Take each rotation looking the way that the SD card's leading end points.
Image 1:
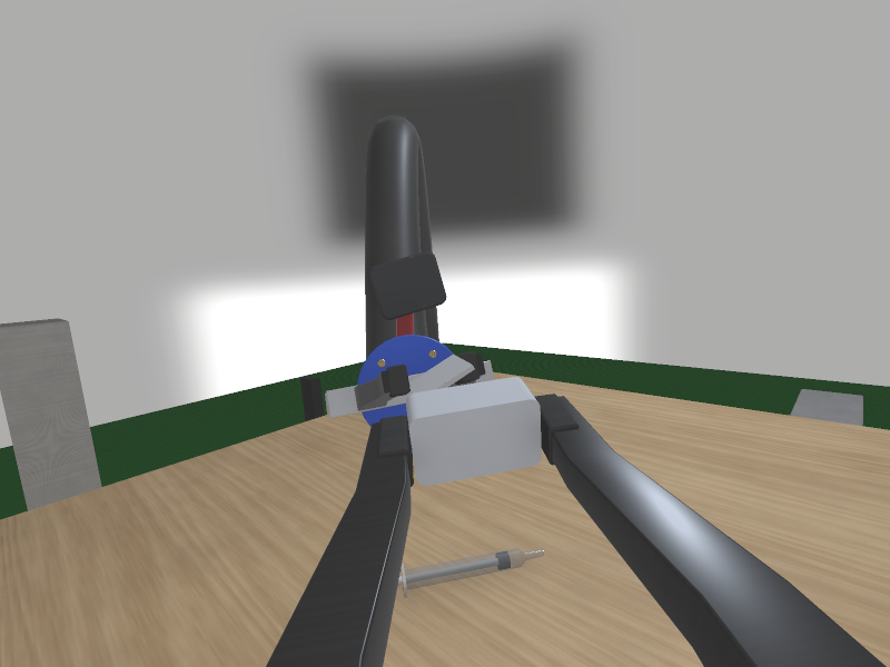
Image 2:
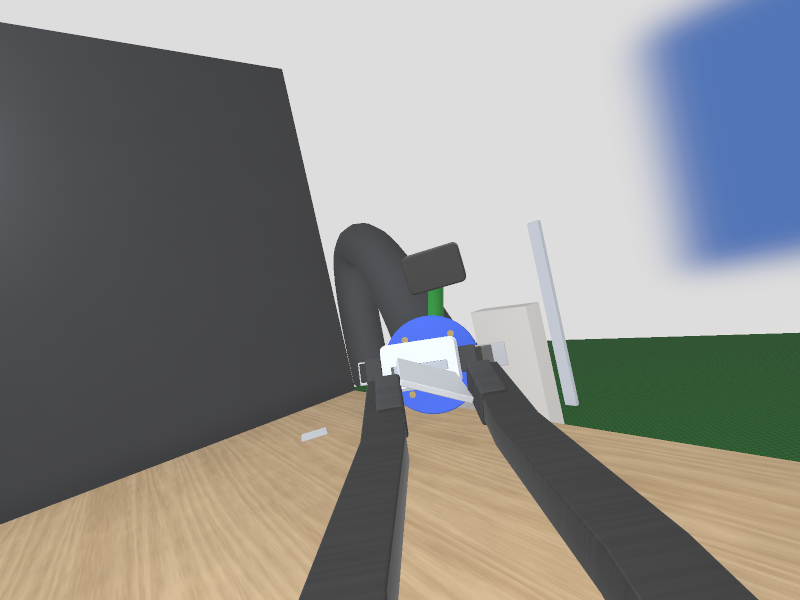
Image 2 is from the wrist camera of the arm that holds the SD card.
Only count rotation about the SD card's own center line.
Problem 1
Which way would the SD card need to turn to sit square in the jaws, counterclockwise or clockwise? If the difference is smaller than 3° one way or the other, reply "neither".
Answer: counterclockwise
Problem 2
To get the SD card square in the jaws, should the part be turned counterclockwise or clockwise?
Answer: counterclockwise
